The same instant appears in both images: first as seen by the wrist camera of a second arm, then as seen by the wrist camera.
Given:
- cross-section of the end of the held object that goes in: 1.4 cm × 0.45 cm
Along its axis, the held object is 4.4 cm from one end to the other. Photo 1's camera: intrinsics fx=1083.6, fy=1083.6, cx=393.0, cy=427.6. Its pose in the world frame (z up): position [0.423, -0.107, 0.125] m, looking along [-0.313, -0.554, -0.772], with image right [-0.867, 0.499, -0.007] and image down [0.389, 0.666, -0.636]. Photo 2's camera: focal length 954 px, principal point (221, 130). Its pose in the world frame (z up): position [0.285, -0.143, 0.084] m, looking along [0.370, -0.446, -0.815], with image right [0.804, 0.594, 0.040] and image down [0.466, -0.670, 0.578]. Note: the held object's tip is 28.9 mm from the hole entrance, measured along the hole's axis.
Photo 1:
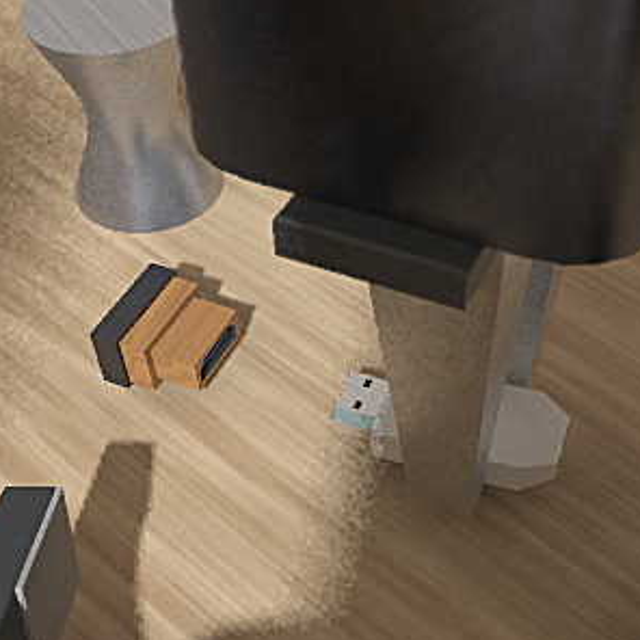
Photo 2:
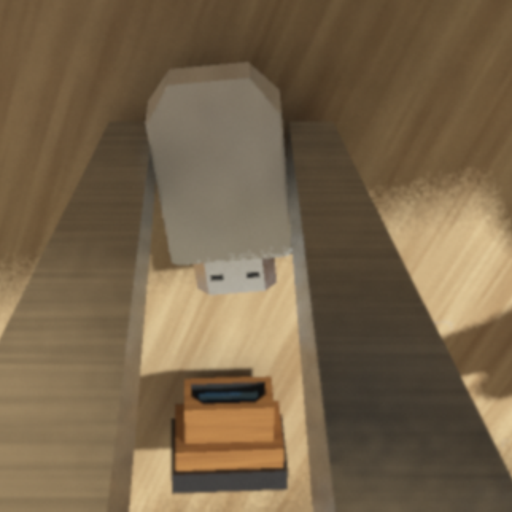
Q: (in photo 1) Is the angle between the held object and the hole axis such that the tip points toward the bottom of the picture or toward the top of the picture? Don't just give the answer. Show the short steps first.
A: Tip at (342, 397)
30 mm back along its center line: (490, 431)
If it were straight, that would be at (485, 444)
The difference has a component of 13.8 px toward the top of the picture
At about 5.23 px/mm, that's 13.8 / 5.23 = 2.6 mm
Its rear end leans asin(2.6 / 30) = 5° that way, so its tip points toward the bottom of the picture
Answer: down
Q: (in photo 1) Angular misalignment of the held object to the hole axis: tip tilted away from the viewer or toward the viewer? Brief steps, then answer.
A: If it were straight, the held object would be seen about 72° from end-on
It's seen about 75° from end-on
Its rear end leans 75 - 72 = 3° away from the viewer, so its tip points toward the viewer
Answer: toward
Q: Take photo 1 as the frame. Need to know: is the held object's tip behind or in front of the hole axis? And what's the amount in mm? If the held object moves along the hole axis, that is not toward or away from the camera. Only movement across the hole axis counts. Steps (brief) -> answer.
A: Photo 1: tip at (342, 397), hole at (218, 350)
Photo 2: tip at (237, 284), hole at (228, 393)
Let g be the gap along the axis, d the offset away from photo 1's camera, and s the offset downward in photo 1
s ≈ 1.1 mm
In photo 1 it looks 25.8 mm out along the axis: 0.91 g + 0.42 d = 25.8
In photo 2 it looks 1.4 mm across the axis (right is positive): -0.65 d + 0.76 s = 1.4
Solving: g = 28.8 mm, d = -0.9 mm
Answer: 0.9 mm in front
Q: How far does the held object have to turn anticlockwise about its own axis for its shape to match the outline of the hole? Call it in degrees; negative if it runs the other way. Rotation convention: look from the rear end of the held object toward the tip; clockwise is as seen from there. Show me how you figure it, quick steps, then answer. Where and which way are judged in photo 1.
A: Across its tip, its midline runs from (330, 422) to (354, 373)
Matched to the hole, that would run from (330, 423) to (354, 372)
So it's rolled about 2° clockwise
Answer: 2
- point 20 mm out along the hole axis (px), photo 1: (305, 379)
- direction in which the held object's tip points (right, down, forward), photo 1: [-0.95, -0.22, 0.20]
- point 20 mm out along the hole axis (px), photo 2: (229, 320)
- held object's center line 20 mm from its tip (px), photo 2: (225, 197)
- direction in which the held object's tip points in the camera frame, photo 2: [0.11, 0.81, 0.58]
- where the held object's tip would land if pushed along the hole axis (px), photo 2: (235, 392)
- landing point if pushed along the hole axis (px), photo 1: (214, 355)
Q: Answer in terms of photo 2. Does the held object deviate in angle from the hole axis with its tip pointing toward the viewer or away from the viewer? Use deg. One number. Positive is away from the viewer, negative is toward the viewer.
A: 1
